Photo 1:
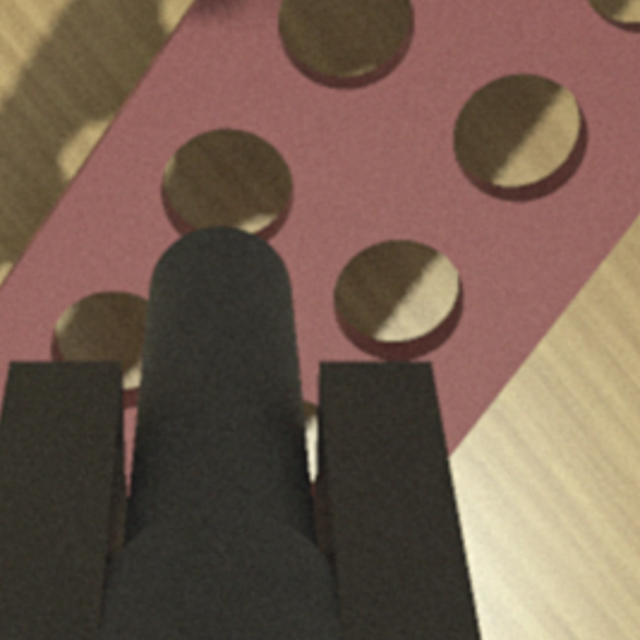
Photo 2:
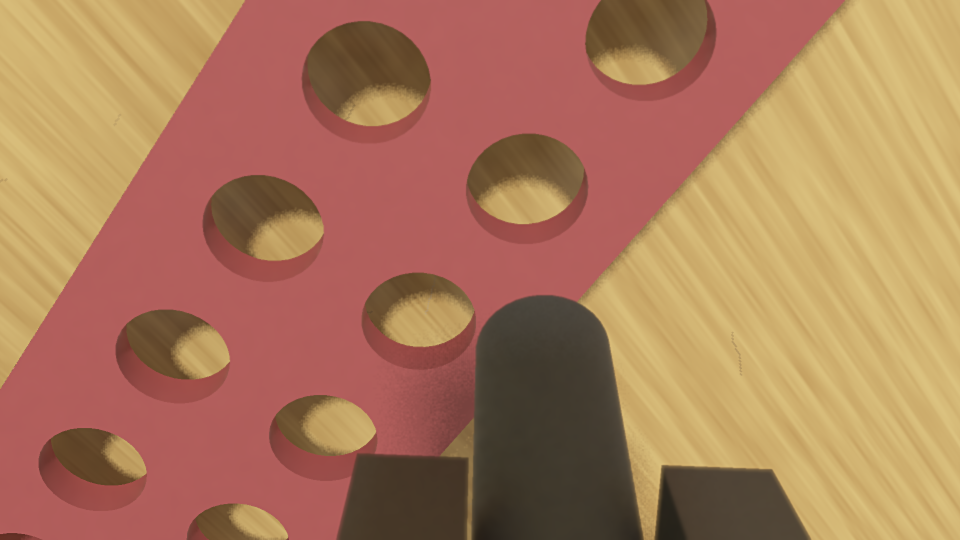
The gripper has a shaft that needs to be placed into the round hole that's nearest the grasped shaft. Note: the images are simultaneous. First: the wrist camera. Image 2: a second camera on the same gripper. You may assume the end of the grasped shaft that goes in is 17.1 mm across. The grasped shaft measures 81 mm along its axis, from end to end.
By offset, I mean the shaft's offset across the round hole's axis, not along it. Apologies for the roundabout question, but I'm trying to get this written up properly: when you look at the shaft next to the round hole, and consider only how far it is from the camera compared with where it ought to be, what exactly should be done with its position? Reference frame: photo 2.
Move it closer to the camera
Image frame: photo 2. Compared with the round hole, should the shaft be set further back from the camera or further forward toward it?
Further forward
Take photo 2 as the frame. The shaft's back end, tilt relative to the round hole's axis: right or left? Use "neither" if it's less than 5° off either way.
neither
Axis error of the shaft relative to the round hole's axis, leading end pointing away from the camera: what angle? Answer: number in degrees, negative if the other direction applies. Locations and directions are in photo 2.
+1
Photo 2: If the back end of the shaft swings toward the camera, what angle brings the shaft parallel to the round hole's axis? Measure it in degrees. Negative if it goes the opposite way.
-1
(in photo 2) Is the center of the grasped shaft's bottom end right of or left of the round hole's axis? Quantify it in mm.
Left, 0.4 mm
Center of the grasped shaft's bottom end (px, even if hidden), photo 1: (220, 288)
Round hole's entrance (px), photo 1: (227, 192)
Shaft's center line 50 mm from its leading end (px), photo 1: (220, 521)
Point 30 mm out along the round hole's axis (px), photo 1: (222, 272)
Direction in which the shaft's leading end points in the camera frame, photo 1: [0.00, -0.27, 0.96]
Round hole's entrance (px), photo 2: (527, 190)
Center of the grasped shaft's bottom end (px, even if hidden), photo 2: (542, 348)
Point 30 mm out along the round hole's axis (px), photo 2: (538, 285)
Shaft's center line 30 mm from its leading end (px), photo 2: (553, 502)
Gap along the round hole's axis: 41.6 mm
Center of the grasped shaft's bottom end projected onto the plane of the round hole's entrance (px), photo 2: (526, 205)
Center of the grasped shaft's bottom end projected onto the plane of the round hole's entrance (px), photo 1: (227, 174)
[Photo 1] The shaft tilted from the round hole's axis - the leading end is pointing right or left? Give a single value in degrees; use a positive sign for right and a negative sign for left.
-1
